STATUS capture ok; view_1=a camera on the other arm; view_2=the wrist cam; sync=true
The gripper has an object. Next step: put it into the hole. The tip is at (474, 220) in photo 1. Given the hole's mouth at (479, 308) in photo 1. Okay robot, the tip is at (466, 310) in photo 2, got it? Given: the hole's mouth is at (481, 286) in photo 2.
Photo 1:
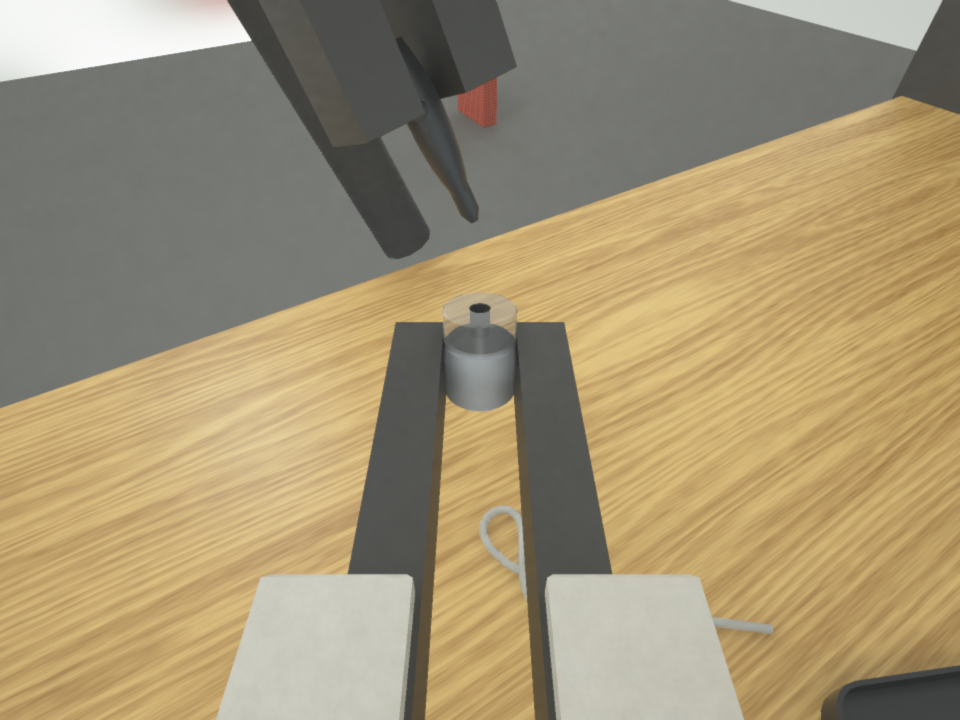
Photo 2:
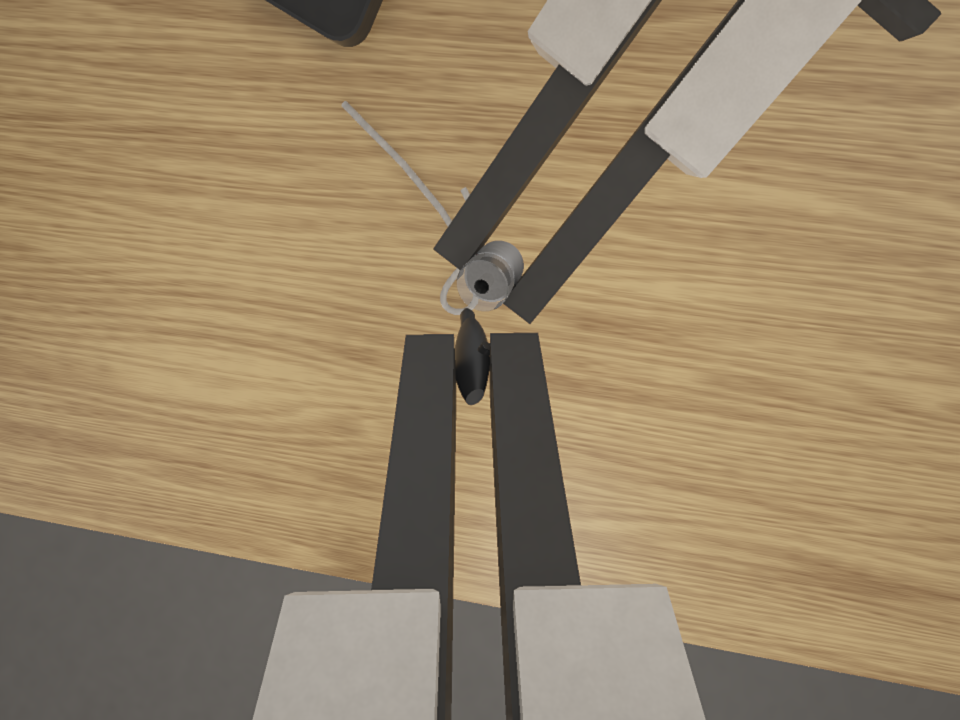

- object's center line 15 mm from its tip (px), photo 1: (441, 150)
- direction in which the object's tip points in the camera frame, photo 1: [0.40, 0.76, 0.51]
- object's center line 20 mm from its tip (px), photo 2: (471, 356)
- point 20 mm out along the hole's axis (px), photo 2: (461, 310)
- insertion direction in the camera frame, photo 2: [0.28, -0.45, 0.85]
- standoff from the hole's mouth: 21 mm
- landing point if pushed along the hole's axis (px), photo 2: (487, 285)
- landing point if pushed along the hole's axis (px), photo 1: (474, 311)
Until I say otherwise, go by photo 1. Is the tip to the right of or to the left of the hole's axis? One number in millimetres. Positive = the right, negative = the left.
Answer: -1
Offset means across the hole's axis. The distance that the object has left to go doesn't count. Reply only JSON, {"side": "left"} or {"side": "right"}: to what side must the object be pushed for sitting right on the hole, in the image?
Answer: {"side": "right"}
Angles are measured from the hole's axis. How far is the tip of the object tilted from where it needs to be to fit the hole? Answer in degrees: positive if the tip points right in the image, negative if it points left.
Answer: +23.8°
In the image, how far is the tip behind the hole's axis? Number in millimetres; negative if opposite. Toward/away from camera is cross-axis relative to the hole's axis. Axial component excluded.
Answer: -1
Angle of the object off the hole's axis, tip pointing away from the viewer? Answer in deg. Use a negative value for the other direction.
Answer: 1.0
